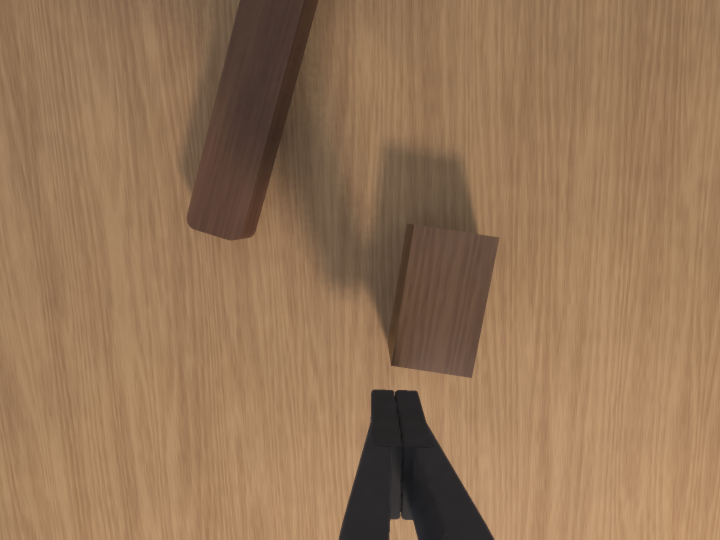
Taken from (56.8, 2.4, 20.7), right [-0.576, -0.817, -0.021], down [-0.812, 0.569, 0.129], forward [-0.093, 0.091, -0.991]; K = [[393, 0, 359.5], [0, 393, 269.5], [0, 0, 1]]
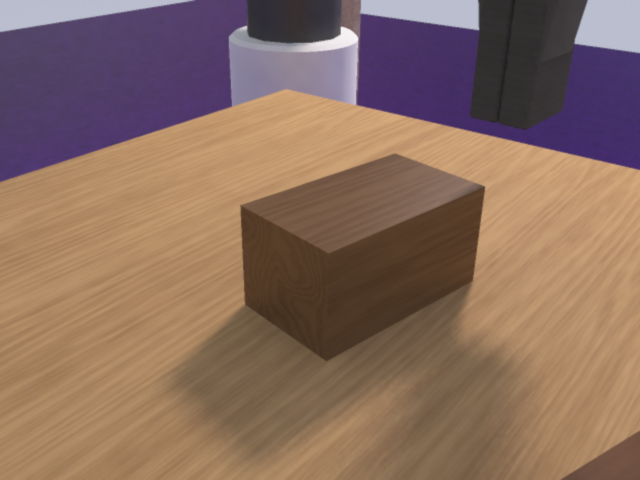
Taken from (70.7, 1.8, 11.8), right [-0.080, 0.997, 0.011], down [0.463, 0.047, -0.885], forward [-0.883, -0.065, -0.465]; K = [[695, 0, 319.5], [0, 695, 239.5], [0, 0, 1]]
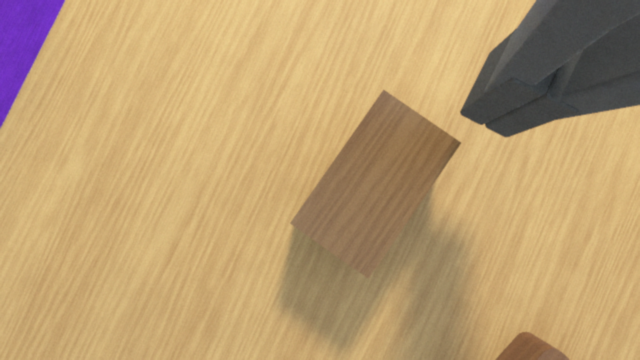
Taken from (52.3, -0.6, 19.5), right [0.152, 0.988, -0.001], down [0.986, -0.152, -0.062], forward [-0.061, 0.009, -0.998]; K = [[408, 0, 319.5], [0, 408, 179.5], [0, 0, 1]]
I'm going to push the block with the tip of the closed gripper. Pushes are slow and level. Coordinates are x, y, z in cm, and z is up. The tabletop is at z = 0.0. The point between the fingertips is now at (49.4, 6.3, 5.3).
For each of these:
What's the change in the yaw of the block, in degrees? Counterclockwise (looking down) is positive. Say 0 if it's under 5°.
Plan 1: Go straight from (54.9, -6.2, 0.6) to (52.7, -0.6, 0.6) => 0
